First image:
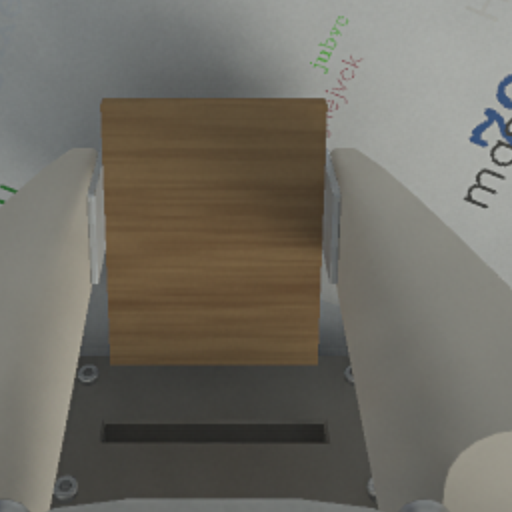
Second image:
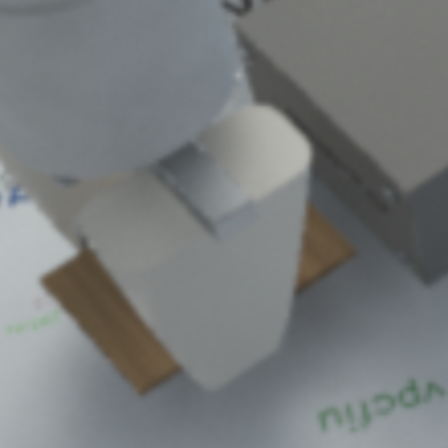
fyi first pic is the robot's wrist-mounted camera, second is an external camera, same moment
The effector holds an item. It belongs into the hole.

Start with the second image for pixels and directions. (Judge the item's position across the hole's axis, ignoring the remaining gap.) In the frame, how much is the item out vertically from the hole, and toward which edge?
4.0 mm, toward the bottom edge

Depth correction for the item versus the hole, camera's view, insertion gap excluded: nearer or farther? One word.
nearer

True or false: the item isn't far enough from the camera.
False
